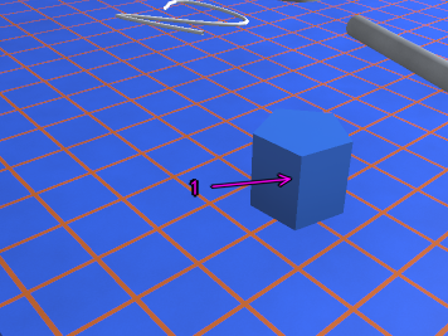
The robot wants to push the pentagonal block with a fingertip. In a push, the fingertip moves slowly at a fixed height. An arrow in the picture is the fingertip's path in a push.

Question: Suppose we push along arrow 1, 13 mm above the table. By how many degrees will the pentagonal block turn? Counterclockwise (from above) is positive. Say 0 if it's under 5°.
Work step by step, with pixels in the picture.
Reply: The push goes from (212, 186) to (289, 179).
In the picture, it goes mostly right.
The center of mass is at (300, 166). Projected to the push's height, it's at (298, 180).
The push's line passes through the center of mass.
Pushing right, through the center of mass, slides it with almost no turn.
Answer: 0
